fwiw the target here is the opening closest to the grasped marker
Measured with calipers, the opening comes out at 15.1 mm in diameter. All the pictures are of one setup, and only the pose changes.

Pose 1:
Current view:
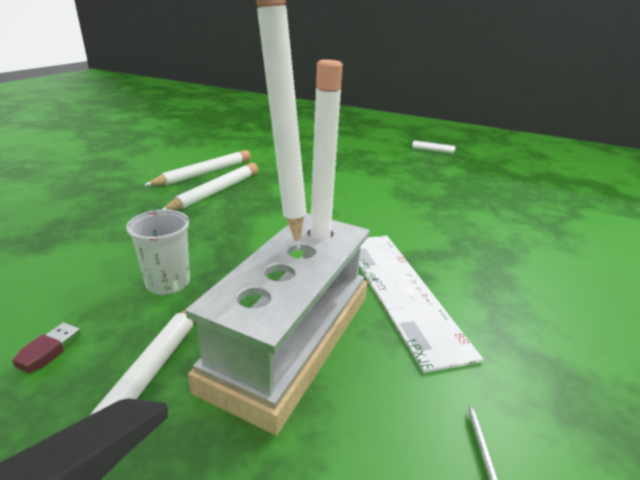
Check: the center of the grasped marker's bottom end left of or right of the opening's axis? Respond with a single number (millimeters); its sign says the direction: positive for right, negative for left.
-2
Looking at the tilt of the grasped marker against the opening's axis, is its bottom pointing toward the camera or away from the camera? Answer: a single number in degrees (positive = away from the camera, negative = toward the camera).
-3
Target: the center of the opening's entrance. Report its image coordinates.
(301, 250)
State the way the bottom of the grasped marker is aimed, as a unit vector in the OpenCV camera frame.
[0.07, 0.88, 0.46]
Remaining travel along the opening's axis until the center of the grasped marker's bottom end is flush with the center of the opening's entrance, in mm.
2 mm

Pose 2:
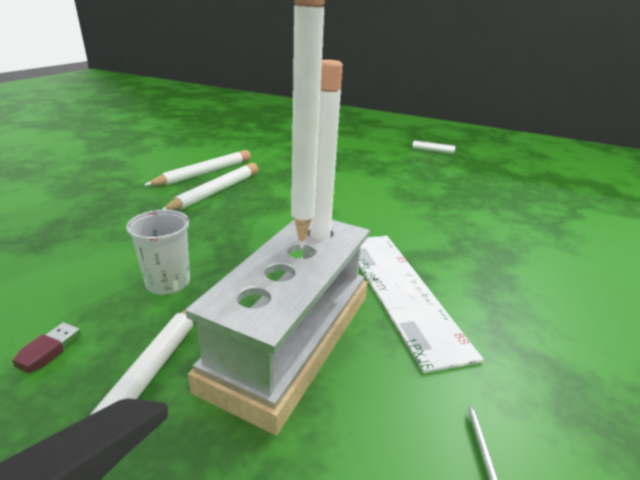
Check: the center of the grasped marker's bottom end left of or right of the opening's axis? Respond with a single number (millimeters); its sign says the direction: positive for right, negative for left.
0
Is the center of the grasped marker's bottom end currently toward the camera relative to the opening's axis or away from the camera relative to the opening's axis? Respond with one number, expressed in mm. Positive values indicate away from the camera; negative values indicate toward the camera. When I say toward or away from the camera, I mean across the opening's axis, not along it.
0
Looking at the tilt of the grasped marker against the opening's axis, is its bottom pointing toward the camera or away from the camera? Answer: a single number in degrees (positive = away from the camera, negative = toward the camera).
0
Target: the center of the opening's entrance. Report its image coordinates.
(301, 250)
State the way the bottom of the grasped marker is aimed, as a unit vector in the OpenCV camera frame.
[-0.05, 0.86, 0.51]
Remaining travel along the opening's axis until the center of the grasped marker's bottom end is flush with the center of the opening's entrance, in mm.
2 mm

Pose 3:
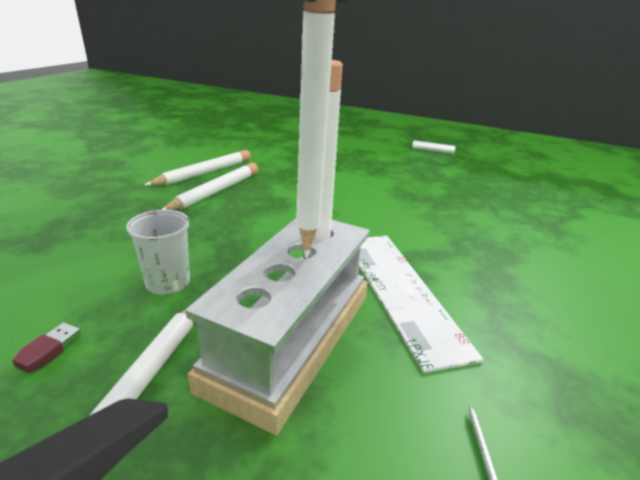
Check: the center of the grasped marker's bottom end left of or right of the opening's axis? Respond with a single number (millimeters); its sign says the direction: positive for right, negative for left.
3
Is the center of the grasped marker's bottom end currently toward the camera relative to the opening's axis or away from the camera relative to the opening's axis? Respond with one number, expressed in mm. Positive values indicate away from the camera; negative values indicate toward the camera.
-7
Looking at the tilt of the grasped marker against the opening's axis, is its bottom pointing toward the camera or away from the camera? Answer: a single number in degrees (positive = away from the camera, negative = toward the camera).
2
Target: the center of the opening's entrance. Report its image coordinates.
(301, 250)
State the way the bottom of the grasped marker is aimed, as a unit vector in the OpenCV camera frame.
[-0.06, 0.84, 0.54]
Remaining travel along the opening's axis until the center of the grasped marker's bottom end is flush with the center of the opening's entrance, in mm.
0 mm

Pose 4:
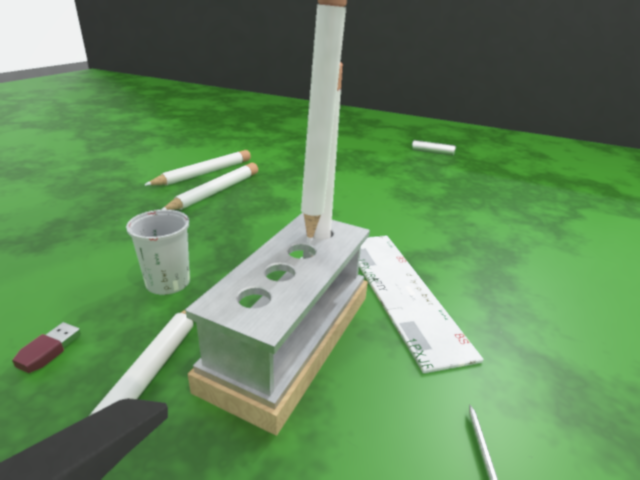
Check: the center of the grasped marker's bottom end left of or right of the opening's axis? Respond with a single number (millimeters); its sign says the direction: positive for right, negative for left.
4
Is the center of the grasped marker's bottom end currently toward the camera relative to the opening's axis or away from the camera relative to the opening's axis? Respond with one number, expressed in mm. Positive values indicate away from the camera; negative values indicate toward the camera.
3
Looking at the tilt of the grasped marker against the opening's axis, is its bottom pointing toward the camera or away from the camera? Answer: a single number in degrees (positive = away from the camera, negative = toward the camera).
-2
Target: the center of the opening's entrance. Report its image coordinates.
(301, 250)
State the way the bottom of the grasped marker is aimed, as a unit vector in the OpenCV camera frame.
[-0.09, 0.88, 0.47]
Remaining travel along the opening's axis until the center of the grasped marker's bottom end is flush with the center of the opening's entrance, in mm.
2 mm
